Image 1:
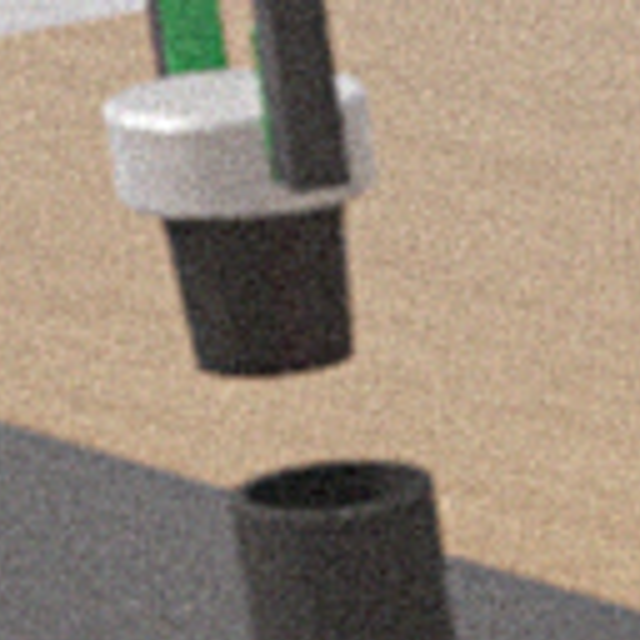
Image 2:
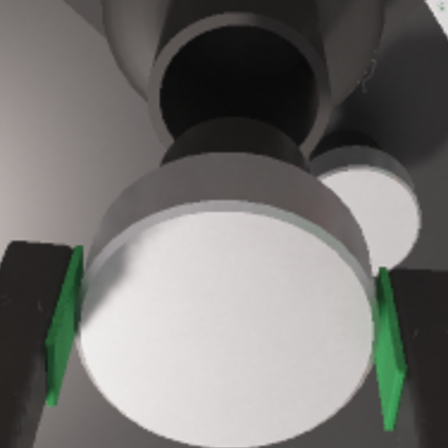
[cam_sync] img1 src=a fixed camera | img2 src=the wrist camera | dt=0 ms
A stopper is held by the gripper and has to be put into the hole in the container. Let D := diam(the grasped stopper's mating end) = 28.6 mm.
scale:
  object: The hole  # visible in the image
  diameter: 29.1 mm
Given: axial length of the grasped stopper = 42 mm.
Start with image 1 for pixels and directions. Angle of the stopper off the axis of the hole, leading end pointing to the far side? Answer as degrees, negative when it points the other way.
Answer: 0
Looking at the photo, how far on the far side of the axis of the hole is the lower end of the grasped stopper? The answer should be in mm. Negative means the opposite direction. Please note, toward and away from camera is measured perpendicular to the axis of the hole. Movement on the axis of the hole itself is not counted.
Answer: -2
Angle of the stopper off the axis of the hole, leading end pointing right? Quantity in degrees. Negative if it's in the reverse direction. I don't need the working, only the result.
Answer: 0
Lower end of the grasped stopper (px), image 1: (276, 358)
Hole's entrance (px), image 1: (331, 486)
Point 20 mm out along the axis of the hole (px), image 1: (314, 367)
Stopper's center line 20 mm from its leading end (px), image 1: (257, 235)
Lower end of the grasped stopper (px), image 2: (234, 187)
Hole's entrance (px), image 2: (239, 100)
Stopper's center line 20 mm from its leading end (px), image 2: (230, 250)
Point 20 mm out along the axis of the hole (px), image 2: (236, 148)
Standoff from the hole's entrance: 22 mm
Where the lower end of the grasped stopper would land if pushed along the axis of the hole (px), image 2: (236, 130)
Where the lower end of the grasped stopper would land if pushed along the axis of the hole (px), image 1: (296, 493)
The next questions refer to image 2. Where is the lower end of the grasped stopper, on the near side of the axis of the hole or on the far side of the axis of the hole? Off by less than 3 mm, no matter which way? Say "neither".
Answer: Far side
